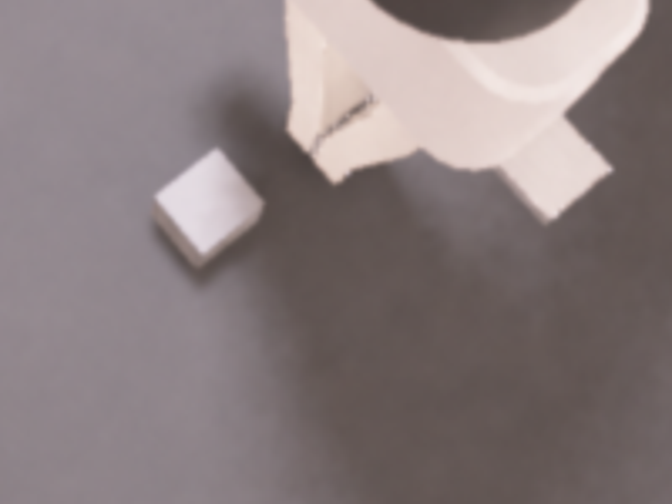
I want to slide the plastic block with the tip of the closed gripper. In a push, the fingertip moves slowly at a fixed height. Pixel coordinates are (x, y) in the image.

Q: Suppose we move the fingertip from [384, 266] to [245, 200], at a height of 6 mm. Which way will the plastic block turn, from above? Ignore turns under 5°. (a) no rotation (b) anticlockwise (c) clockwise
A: b
